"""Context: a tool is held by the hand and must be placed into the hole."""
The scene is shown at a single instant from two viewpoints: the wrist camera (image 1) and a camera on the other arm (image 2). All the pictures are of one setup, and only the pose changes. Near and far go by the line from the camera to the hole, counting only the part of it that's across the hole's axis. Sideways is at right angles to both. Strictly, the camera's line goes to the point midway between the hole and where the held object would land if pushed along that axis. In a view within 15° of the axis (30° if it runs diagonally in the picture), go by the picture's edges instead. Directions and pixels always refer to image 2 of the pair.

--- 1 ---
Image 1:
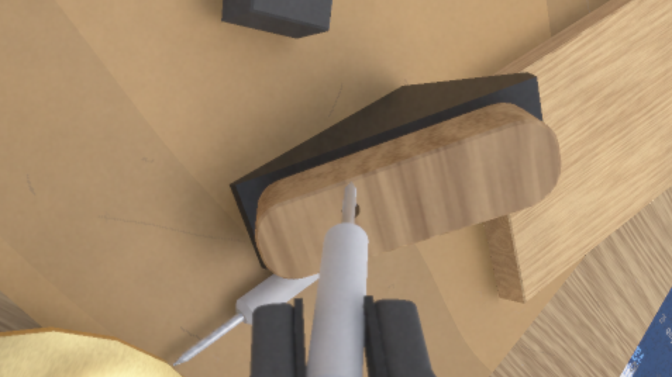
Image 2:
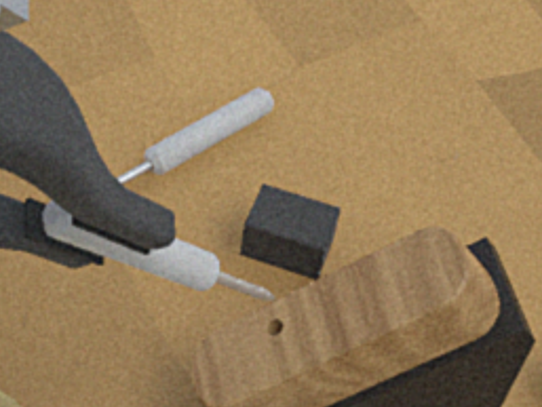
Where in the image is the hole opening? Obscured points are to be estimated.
(275, 327)
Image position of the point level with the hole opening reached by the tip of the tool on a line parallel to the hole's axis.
(275, 300)

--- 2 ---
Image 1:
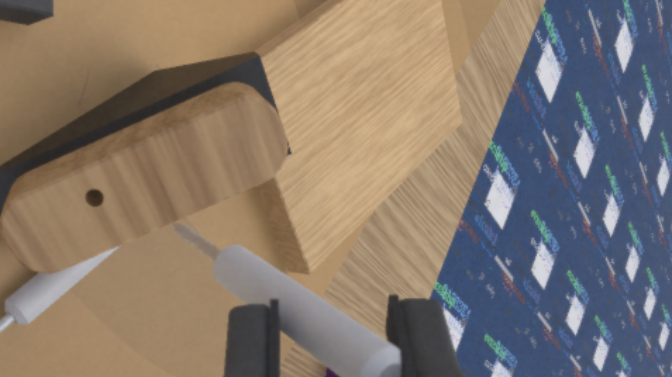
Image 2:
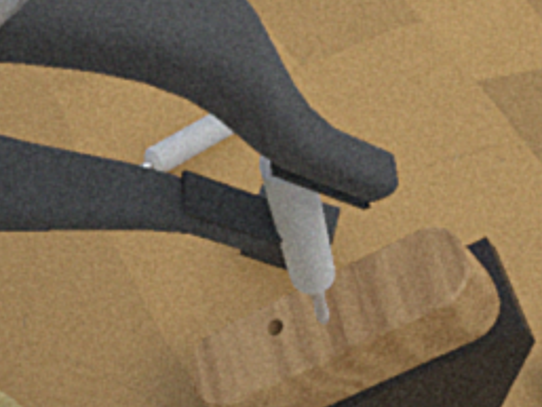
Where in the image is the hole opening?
(275, 327)
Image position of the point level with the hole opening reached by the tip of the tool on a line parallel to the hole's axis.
(341, 338)
